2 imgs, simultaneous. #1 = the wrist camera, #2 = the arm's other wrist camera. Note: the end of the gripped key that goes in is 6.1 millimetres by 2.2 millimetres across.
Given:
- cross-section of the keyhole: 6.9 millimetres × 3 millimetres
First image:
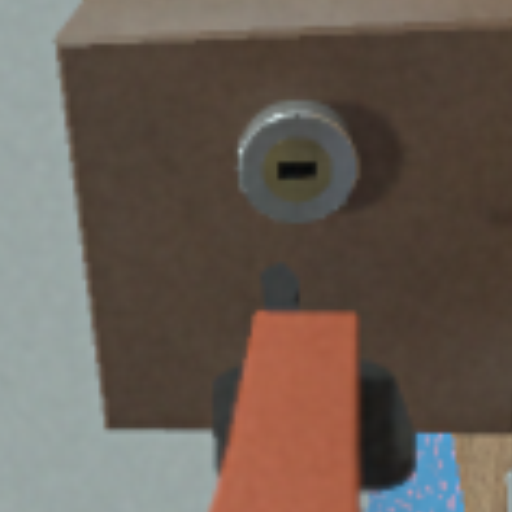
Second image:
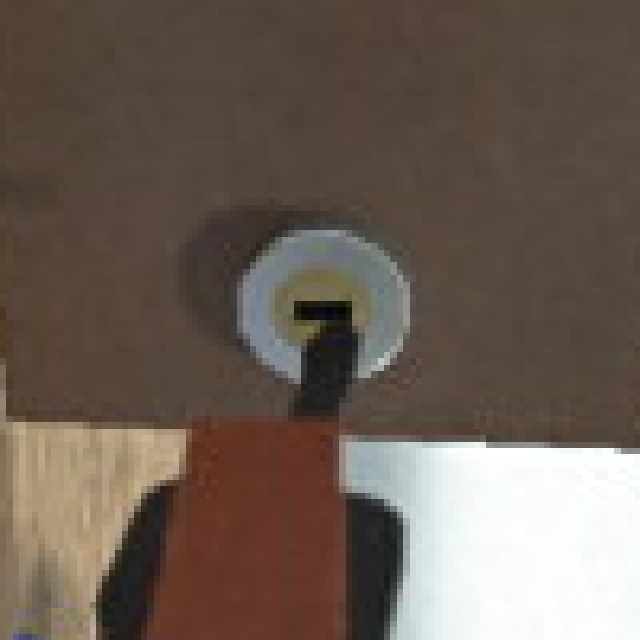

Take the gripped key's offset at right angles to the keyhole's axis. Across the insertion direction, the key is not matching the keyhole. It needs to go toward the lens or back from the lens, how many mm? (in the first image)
Toward the lens, 8.5 mm.
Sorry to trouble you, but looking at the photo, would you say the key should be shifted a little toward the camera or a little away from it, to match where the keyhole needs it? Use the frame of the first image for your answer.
toward
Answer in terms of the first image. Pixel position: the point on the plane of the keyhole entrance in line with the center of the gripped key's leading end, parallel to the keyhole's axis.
(281, 214)
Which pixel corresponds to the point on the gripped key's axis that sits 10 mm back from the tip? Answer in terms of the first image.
(284, 299)
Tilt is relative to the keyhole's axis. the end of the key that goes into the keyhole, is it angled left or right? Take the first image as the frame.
left
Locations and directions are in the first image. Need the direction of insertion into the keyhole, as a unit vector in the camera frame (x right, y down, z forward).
[0.11, -0.49, 0.86]
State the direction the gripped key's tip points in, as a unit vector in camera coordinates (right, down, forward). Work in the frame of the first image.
[0.01, -0.45, 0.89]
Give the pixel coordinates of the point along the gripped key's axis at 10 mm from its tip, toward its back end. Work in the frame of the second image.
(321, 376)
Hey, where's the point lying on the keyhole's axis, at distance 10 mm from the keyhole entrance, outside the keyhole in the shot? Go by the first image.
(297, 194)
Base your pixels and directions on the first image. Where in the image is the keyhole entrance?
(297, 170)
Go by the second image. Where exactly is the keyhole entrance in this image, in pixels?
(321, 311)
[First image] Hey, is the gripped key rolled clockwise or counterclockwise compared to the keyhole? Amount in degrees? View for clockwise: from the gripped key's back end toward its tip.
Unclear from this view: somewhere between 26.0° clockwise and 5.0° counterclockwise. I'd look again from closer, or from another side.
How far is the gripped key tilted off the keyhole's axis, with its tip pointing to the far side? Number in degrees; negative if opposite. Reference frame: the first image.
2.7
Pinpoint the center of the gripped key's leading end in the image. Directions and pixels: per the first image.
(279, 269)
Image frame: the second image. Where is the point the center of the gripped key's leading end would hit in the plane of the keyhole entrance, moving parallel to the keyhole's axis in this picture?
(347, 248)
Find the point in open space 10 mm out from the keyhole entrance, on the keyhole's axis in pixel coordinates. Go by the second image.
(316, 350)
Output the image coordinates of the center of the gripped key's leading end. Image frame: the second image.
(337, 327)
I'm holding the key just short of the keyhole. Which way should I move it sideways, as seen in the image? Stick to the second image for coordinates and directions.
Left.
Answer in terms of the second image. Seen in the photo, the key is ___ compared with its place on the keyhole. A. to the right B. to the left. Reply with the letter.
A
